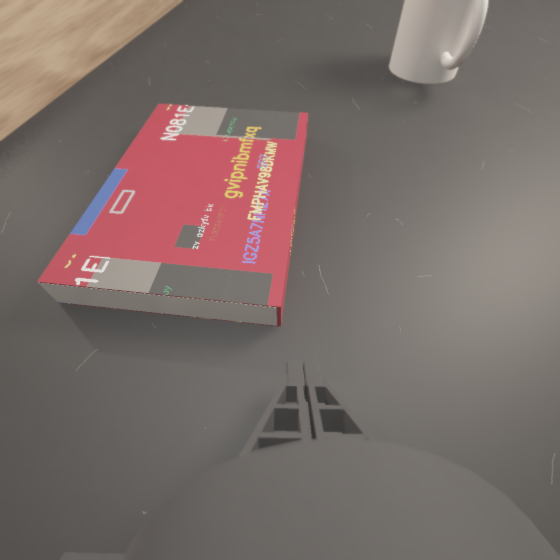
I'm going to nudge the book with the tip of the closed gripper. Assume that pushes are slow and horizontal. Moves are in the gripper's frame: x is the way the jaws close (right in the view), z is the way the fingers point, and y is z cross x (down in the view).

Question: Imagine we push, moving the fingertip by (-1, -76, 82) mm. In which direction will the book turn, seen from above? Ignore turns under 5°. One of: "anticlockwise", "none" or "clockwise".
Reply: none
